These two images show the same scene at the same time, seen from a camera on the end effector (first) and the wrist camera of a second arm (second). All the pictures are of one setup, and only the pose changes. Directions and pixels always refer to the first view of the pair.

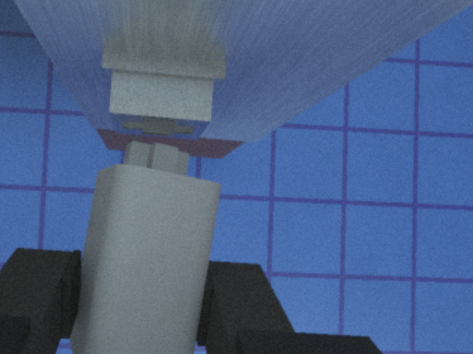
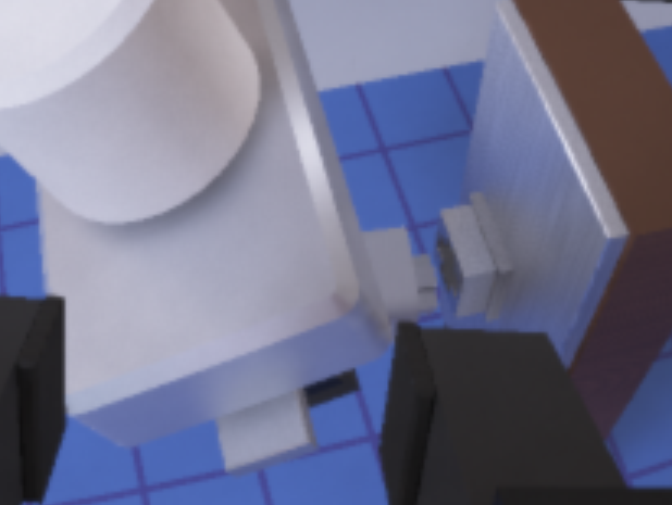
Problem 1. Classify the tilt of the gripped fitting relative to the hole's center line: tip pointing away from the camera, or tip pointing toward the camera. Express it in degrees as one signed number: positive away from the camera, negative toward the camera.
0
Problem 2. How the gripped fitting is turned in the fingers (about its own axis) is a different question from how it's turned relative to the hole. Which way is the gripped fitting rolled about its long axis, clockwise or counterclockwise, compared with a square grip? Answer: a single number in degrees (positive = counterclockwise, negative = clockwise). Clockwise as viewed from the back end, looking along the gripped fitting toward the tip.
-15
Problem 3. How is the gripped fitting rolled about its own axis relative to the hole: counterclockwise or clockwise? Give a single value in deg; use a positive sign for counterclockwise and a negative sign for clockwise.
-15
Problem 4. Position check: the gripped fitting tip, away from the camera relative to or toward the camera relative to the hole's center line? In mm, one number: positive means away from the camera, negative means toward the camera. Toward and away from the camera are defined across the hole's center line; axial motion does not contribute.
+7.2
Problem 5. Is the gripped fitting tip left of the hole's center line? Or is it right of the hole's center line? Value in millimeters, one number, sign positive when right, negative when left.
+0.3

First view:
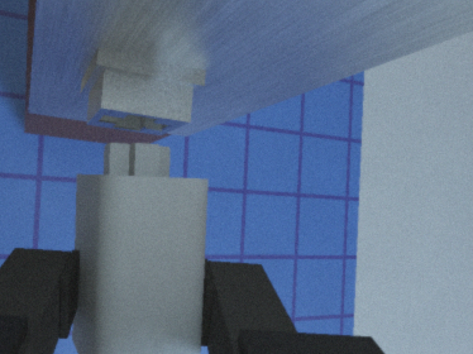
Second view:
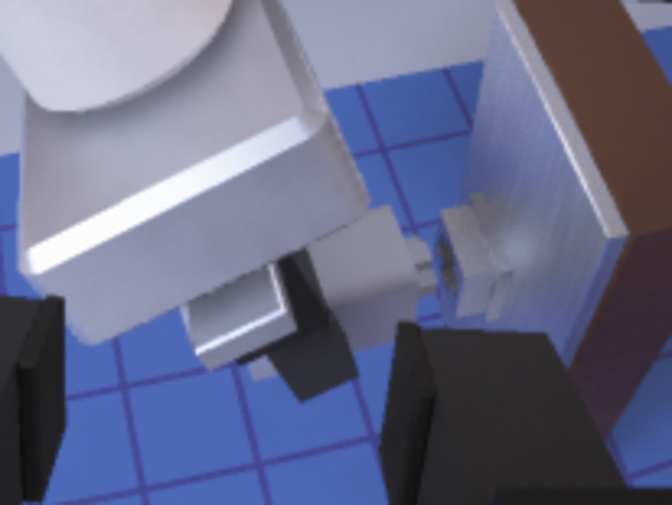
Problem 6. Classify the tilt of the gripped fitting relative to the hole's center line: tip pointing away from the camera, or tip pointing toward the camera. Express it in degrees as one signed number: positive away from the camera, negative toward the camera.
-4
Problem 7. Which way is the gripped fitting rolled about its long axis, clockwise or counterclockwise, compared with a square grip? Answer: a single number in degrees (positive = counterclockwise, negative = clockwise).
-19
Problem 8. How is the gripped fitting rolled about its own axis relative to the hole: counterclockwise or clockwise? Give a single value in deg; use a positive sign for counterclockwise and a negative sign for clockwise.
-2
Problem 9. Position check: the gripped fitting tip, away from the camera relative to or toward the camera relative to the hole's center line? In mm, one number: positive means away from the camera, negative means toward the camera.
-2.9
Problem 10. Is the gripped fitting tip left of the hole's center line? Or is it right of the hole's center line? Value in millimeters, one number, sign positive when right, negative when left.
+1.0
